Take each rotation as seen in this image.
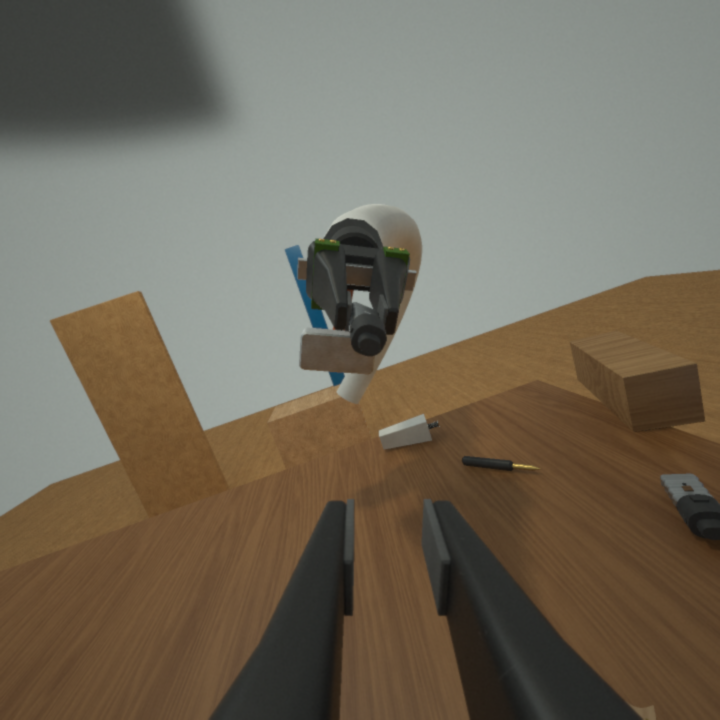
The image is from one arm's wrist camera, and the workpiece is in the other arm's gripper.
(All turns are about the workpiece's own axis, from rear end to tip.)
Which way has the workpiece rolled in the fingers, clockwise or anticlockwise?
Clockwise
